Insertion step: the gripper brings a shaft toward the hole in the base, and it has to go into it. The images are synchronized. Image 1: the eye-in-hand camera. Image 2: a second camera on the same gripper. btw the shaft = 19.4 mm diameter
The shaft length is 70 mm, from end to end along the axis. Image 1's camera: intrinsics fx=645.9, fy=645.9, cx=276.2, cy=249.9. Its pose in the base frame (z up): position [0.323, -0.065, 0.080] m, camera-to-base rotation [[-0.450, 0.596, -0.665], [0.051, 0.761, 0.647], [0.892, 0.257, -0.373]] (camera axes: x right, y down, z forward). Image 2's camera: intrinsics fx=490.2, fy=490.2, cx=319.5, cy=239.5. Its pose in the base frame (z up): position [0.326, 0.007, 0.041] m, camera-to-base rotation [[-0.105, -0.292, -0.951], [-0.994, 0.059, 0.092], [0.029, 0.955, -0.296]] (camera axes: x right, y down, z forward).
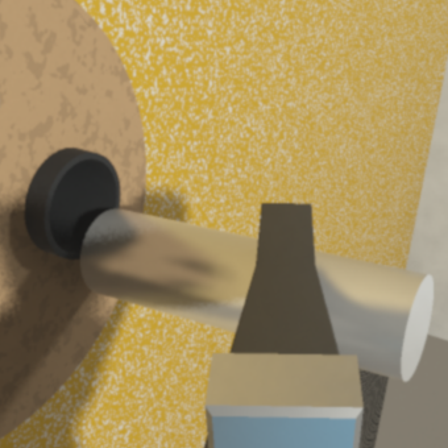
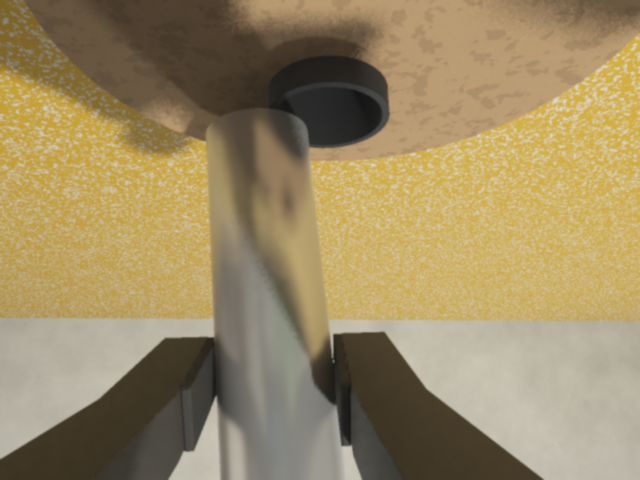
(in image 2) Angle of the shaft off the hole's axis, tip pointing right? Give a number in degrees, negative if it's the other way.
-4
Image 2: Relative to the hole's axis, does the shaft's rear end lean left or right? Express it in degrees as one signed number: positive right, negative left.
+4
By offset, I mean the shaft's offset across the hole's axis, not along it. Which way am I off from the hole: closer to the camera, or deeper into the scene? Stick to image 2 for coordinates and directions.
Deeper into the scene.
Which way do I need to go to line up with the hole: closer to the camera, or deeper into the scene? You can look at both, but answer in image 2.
Closer to the camera.
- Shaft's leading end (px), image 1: [111, 251]
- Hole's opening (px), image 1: [85, 206]
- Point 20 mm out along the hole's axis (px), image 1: [165, 230]
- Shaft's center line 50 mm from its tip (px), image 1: [317, 303]
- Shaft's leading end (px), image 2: [257, 136]
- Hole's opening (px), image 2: [328, 119]
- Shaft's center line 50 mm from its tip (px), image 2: [278, 410]
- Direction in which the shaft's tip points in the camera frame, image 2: [-0.11, -0.95, 0.30]
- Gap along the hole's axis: 0.9 mm
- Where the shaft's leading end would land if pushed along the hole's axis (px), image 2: [257, 132]
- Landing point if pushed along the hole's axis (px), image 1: [108, 250]
